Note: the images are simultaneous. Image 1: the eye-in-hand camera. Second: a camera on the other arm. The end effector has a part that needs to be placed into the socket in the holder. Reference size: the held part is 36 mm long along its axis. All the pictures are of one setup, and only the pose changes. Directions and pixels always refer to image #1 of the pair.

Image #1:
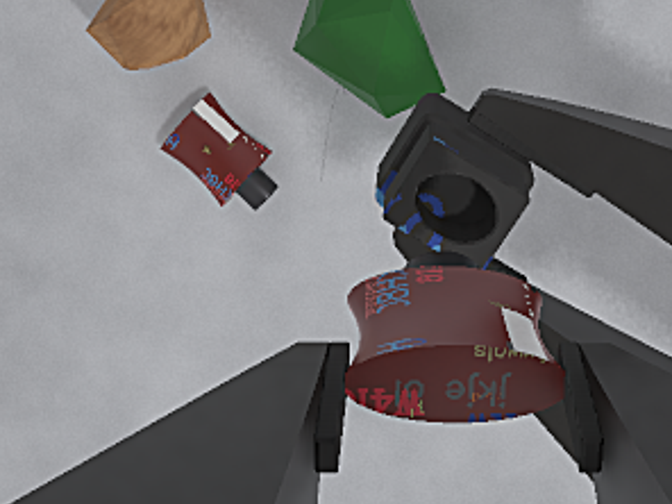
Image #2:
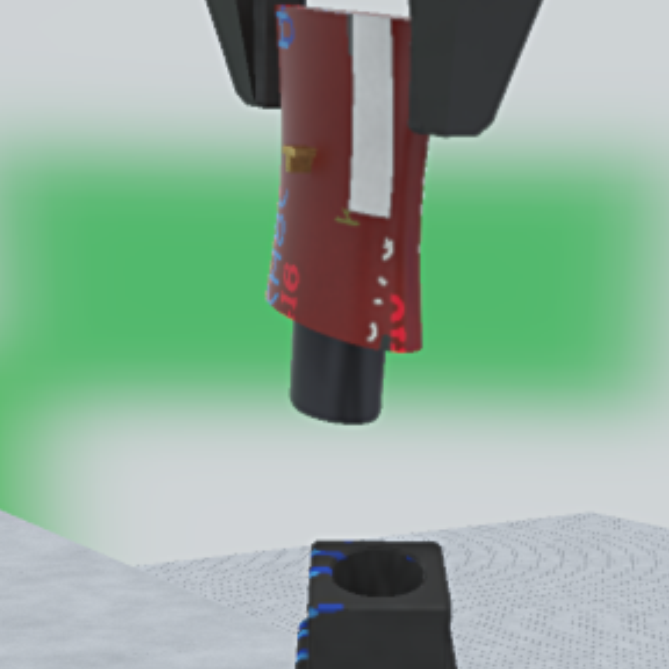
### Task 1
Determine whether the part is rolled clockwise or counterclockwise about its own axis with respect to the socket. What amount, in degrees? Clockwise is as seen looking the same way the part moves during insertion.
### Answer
30 degrees counterclockwise

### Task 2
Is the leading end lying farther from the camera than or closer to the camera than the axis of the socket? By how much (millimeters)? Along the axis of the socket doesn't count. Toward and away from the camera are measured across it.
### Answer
3.9 mm farther

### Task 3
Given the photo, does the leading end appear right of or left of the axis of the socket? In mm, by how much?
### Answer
2.7 mm left

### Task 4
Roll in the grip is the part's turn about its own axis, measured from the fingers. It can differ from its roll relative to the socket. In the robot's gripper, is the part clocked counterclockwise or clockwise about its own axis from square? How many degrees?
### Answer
1 degree clockwise

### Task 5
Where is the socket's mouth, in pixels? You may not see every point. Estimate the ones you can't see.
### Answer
(456, 208)

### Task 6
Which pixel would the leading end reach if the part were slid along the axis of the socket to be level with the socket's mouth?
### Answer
(439, 234)

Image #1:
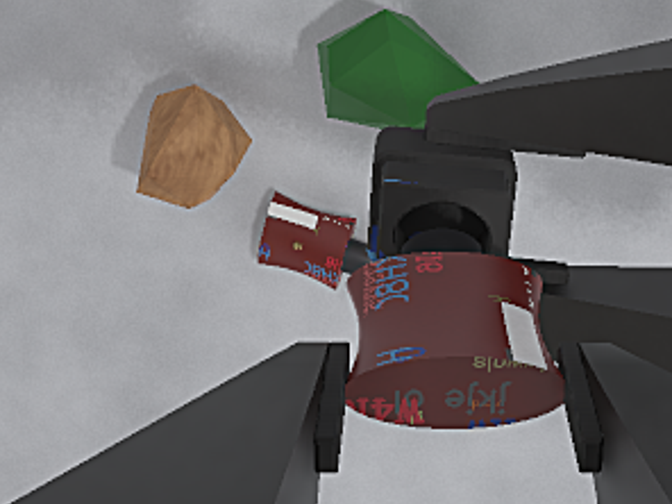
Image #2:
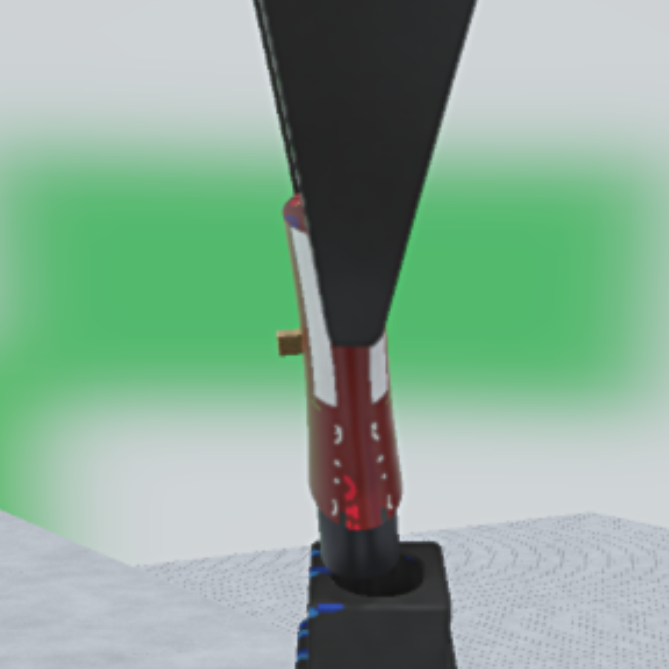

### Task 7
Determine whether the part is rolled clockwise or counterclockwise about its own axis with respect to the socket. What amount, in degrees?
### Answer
4 degrees counterclockwise

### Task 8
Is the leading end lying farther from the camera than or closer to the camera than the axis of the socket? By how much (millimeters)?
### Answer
1.9 mm farther

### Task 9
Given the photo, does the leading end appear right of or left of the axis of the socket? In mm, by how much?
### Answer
0.2 mm left

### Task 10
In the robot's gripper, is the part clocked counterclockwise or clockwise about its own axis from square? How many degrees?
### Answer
1 degree clockwise

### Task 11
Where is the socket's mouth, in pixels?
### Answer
(442, 238)

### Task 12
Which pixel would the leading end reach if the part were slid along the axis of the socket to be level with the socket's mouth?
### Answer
(441, 250)

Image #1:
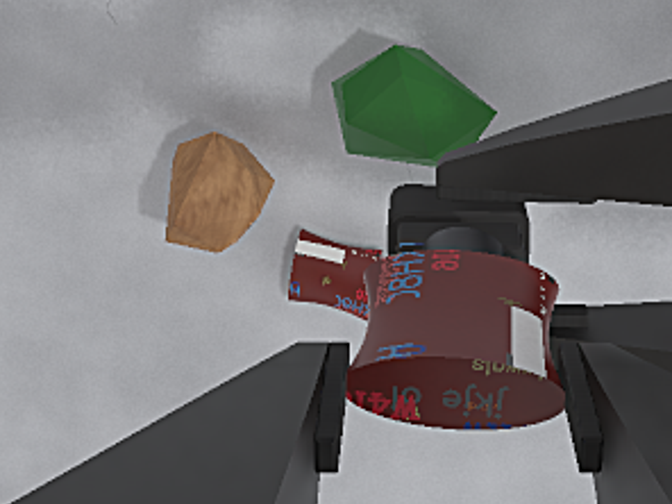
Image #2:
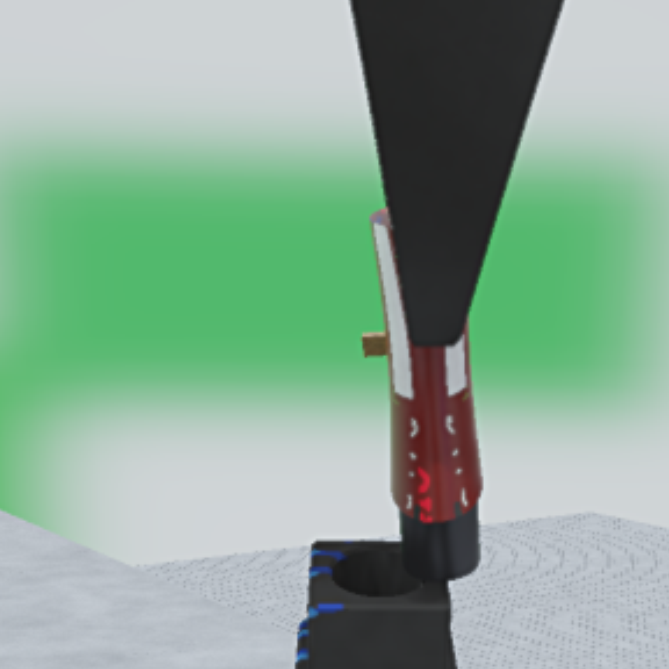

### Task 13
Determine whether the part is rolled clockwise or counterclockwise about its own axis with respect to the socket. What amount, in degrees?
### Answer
3 degrees clockwise

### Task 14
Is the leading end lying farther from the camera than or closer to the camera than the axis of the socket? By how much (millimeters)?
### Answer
6.8 mm closer

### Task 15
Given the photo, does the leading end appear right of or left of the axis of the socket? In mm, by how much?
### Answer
0.9 mm right

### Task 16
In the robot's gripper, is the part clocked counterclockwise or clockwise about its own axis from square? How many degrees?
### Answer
3 degrees clockwise

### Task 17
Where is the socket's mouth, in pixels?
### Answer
(460, 296)

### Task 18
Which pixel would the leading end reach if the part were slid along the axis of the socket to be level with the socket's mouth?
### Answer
(463, 250)

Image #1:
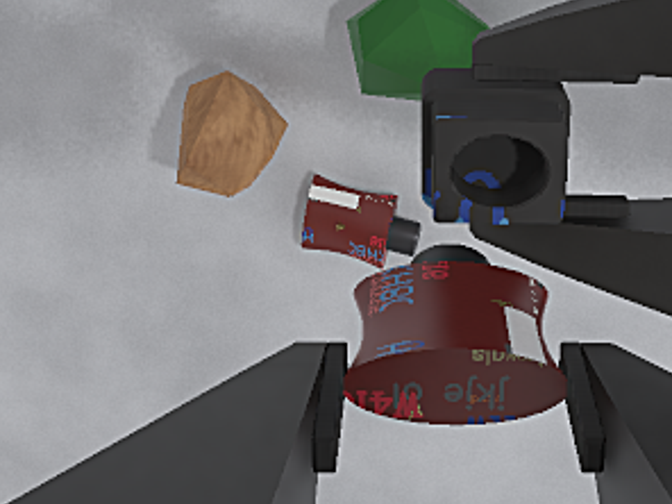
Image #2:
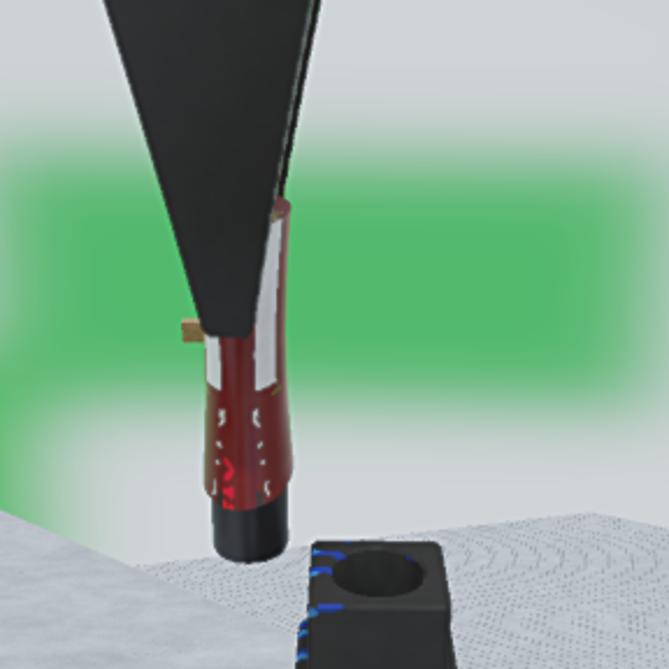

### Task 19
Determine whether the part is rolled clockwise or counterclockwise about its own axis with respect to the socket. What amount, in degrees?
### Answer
0 degrees

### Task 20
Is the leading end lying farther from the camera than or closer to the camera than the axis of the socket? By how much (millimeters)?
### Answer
13.2 mm farther

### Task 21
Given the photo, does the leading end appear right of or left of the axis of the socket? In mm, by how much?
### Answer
8.2 mm left

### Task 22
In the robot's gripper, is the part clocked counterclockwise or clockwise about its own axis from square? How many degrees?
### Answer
0 degrees

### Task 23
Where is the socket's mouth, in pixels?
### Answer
(499, 172)

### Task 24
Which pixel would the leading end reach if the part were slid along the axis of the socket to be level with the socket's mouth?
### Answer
(450, 270)
